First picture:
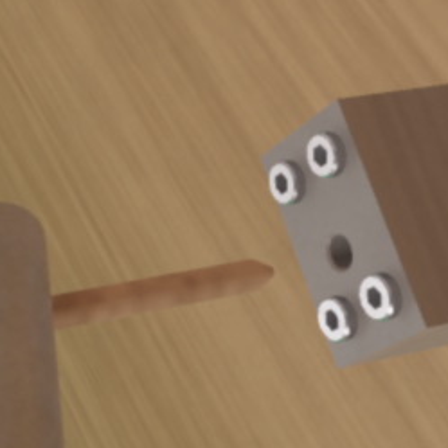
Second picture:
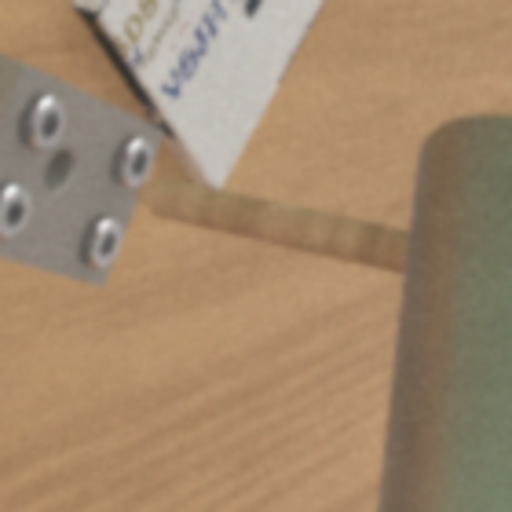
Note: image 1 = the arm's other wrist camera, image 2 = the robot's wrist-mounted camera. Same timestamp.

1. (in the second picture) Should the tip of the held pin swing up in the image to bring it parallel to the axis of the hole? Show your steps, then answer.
Tip at x=139, y=192
20 mm back along its center line: x=320, y=232
If it were straight, that would be at x=311, y=253
The difference has a component of 22.3 px up in the image
At about 10.53 px/mm, that's 22.3 / 10.53 = 2.1 mm
Its tail end leans asin(2.1 / 20) = 6° that way, so its tip points down in the image
Final answer: Yes
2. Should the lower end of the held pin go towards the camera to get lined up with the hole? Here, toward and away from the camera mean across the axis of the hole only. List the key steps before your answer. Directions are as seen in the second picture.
The second picture: tip at x=139, y=192, hole at x=60, y=171
The first picture: tip at x=271, y=271, hole at x=338, y=252
Let g be the gap along the axis, d the offset away from the second picture's camera, and s the offset downward in the second picture
s ≈ -0.7 mm
In the second picture it looks 8.0 mm out along the axis: 0.84 g + 0.54 d = 8.0
In the first picture it looks 0.9 mm across the axis (down is positive): -0.97 d - 0.24 s = 0.9
Solving: g = 10.0 mm, d = -0.8 mm
Final answer: No
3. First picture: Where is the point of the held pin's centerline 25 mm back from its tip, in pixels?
x=84, y=306
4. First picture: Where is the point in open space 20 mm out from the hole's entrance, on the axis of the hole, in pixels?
x=203, y=277
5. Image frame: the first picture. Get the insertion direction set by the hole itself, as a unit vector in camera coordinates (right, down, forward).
[0.92, -0.12, 0.36]
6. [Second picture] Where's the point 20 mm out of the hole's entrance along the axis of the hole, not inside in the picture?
x=224, y=230
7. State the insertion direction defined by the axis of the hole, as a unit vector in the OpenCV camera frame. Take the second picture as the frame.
[-0.89, -0.26, 0.38]
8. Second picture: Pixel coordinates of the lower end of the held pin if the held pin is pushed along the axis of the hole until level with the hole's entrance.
x=59, y=163
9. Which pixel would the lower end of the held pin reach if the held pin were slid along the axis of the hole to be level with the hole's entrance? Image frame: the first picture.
x=337, y=259
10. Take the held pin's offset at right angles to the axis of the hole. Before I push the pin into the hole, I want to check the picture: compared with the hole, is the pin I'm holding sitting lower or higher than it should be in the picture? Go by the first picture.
lower
